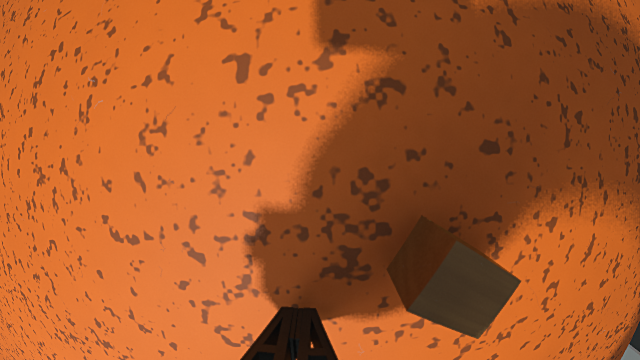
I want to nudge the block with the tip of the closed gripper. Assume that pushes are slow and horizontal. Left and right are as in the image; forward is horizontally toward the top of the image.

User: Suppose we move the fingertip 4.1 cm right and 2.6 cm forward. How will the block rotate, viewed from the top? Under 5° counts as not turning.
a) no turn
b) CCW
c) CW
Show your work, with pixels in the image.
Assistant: The push goes from (299, 318) to (401, 264).
In the image, it goes mostly right.
The center of mass is at (451, 276). Projected to the push's height, it's at (441, 265).
The push's line passes above the center of mass.
Pushing right, above the center of mass, turns it clockwise.
Answer: c

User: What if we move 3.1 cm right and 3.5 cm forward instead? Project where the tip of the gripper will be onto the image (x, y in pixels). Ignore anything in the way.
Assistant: (377, 244)

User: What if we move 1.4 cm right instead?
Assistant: (331, 319)
